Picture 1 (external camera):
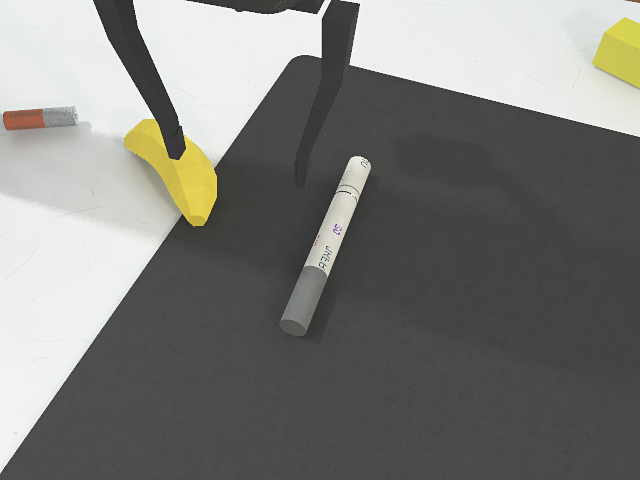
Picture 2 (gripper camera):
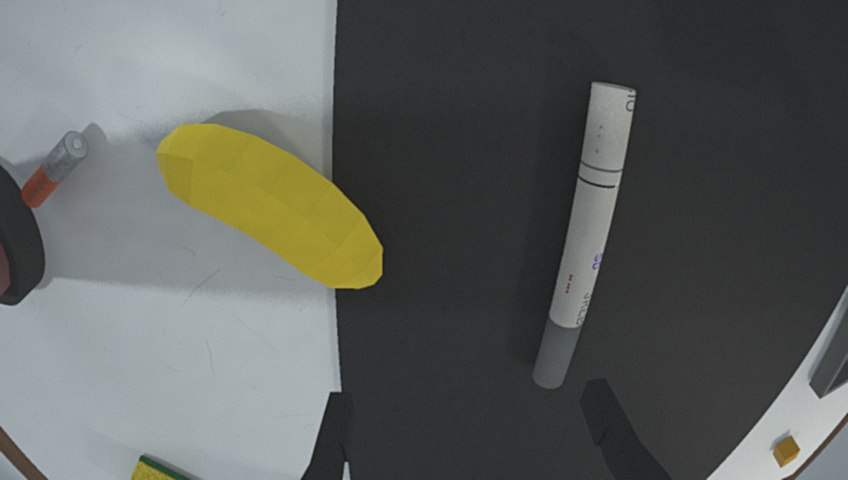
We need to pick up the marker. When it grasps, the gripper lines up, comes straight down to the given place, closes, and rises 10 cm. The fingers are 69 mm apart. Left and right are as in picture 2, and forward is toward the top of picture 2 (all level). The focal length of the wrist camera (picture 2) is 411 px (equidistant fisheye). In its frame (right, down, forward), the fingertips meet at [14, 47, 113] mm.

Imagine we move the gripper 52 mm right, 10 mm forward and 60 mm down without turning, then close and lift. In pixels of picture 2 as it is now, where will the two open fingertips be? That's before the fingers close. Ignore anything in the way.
[499, 262] and [648, 257]

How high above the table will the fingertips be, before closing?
6 mm

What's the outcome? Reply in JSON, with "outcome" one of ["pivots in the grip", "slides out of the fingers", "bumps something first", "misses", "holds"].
{"outcome": "holds"}

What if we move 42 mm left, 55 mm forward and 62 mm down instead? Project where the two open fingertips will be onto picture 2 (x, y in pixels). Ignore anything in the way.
[249, 157] and [438, 149]

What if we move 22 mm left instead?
[282, 399] and [514, 398]

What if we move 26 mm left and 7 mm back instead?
[275, 411] and [498, 412]

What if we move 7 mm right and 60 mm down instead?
[387, 286] and [553, 281]

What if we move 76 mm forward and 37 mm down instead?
[346, 106] and [587, 109]

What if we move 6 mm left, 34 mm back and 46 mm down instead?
[359, 369] and [519, 364]

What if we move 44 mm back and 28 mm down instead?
[373, 416] and [538, 409]
